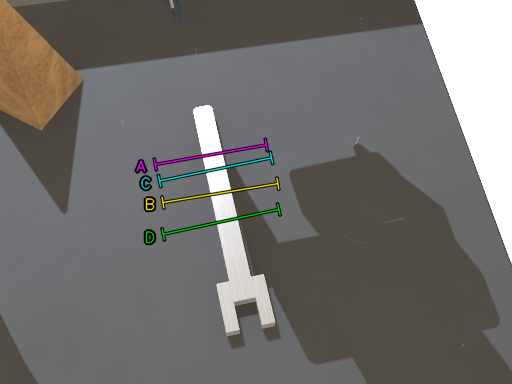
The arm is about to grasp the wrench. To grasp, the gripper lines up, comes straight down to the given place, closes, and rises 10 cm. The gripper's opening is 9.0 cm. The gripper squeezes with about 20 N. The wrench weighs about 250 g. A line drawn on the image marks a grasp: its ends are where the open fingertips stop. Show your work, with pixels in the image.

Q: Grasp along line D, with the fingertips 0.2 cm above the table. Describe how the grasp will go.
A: Open fingertips: (163, 234) and (278, 209)
Way in: clear.
The fingers overlap it by 0.7 cm from their tips.
Width at the pads: 1.5 cm
Once gripped, the pads press on it head-on.
Weight: about 250 g
Center of mass: (226, 220), 0.1 cm horizontally from the middle of where it's gripped
The pads can hold that.
Answer: It's held firmly, and lifts cleanly.
